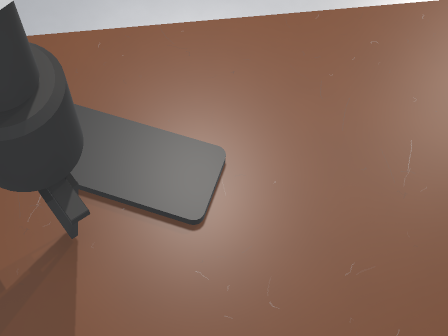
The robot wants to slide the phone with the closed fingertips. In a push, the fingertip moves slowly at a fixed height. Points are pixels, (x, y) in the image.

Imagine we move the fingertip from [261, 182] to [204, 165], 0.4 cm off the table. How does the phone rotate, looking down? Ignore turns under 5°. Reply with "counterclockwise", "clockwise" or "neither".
neither
